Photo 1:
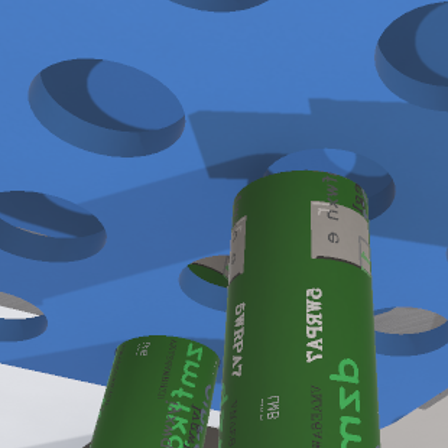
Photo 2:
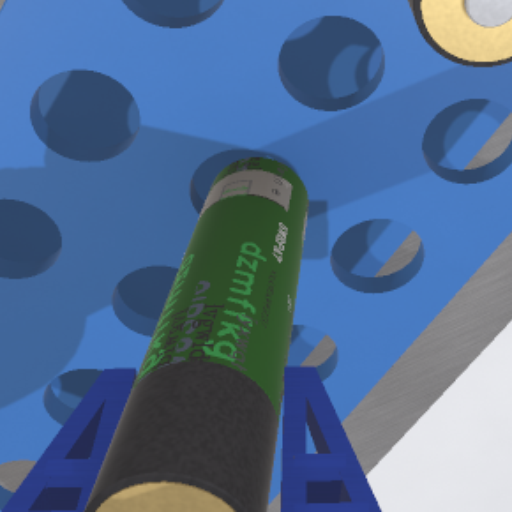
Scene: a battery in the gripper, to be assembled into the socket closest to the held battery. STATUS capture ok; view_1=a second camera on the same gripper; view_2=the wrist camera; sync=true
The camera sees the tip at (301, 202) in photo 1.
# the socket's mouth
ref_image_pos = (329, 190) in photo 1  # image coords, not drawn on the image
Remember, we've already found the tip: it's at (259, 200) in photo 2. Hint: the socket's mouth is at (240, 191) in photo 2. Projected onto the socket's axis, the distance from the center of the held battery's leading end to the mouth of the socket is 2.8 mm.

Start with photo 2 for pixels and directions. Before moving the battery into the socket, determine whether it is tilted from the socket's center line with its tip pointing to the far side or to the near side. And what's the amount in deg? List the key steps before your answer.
If it were straight, the battery would be seen about 39° from end-on
It's seen about 34° from end-on
Its rear end leans 39 - 34 = 5° to the near side, so its tip points to the far side
Answer: 5 deg to the far side
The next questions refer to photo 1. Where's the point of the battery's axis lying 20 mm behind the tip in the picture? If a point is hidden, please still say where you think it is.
(300, 325)
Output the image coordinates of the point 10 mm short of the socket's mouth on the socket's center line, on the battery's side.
(323, 243)
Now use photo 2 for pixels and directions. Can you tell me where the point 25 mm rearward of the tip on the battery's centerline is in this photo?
(238, 280)
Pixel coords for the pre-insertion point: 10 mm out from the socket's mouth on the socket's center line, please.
(236, 223)
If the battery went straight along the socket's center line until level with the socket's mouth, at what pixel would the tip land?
(259, 192)
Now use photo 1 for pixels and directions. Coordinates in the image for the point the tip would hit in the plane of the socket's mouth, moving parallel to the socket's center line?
(303, 188)
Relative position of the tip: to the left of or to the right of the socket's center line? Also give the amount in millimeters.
4.1 mm left
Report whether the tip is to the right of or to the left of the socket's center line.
left
